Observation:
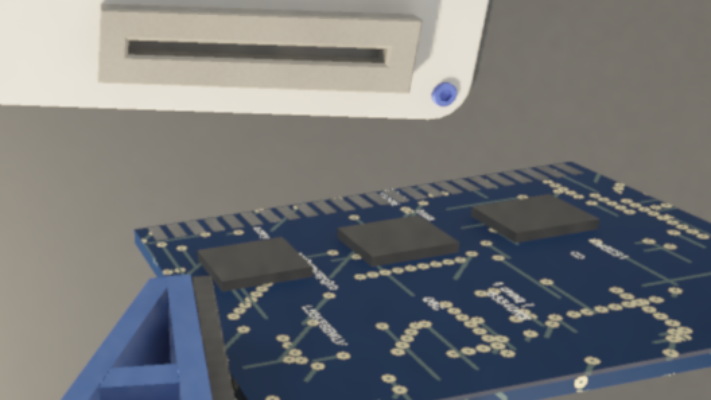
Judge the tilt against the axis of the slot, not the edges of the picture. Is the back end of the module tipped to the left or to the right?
right
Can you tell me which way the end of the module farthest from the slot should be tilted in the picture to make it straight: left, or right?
Left
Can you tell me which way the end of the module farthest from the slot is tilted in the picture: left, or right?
Right
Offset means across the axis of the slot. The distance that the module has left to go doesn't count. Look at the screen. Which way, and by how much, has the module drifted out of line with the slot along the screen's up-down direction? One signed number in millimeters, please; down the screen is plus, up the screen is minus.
-2 mm
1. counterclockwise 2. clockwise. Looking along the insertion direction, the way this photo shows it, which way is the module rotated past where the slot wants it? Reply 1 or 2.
1
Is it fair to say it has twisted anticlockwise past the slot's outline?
Yes
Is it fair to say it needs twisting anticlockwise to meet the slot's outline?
No
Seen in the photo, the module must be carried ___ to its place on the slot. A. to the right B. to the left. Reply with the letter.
A
